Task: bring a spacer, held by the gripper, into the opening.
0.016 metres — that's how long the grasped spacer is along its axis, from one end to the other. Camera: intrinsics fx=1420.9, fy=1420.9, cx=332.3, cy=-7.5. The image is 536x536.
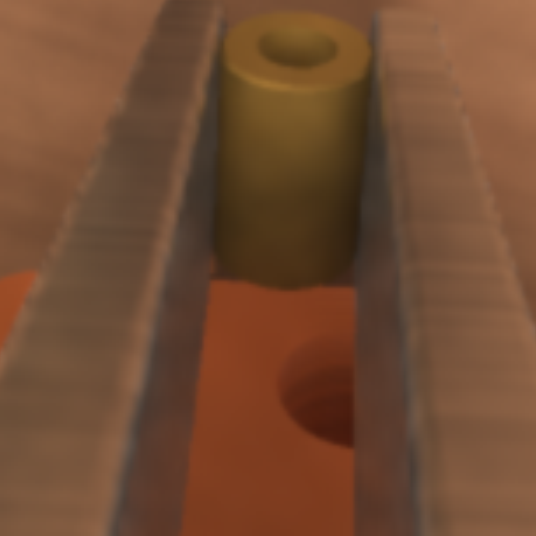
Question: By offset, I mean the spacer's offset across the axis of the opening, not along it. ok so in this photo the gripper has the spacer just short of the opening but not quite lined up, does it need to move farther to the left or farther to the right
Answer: farther to the right
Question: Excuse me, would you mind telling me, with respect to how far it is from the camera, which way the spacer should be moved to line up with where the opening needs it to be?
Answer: Farther from the camera
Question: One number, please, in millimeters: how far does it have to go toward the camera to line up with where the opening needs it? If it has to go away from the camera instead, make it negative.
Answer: -2.1 mm
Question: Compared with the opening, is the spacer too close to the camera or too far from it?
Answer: Too close
